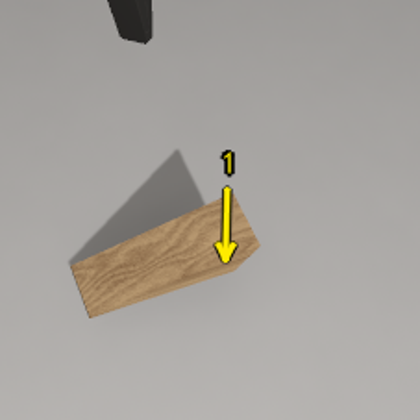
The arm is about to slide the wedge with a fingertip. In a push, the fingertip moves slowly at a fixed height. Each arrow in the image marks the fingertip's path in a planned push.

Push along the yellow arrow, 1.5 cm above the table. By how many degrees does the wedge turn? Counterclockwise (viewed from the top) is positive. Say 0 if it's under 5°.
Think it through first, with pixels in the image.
The push goes from [227, 189] to [225, 259].
In the image, it goes mostly down.
The center of mass is at [178, 254].
The push's line passes right of the center of mass.
Pushing down, right of the center of mass, turns it clockwise.
Answer: -26
